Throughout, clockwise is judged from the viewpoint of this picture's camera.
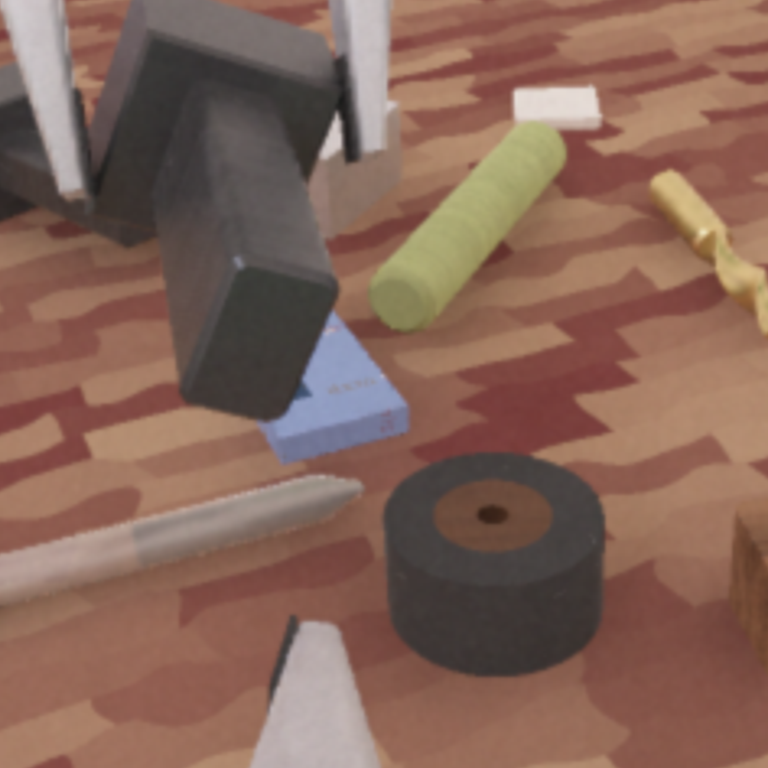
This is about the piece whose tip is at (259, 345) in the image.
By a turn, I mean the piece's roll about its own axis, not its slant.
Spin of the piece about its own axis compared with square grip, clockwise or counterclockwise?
Clockwise
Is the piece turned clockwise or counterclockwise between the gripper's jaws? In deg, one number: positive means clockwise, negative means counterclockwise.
25
